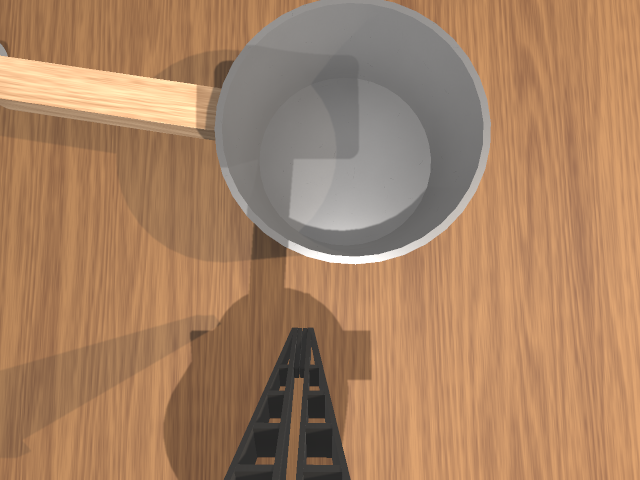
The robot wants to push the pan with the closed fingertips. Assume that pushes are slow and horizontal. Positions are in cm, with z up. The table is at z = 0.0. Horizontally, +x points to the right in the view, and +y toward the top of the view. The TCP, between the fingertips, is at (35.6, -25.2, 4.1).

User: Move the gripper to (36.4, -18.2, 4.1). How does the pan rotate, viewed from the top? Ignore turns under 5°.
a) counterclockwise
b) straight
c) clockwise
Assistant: b
